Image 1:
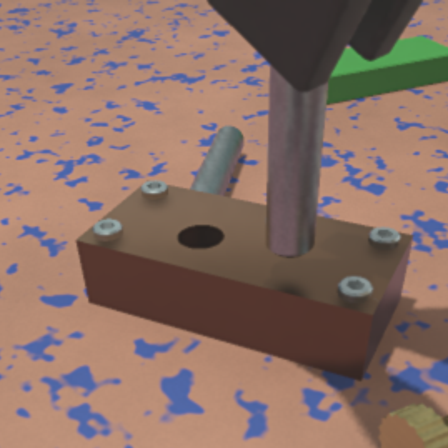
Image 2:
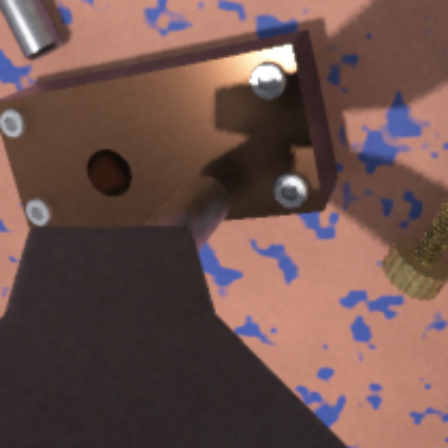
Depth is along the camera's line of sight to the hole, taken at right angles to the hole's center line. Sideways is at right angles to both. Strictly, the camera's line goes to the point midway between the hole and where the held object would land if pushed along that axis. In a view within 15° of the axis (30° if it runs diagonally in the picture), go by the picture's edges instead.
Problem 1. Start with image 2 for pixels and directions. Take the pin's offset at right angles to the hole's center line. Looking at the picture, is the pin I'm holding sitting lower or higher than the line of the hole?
lower
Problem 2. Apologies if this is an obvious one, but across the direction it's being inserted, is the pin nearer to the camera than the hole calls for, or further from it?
nearer
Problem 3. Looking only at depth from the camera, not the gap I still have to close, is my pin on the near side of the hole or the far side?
It's on the near side.
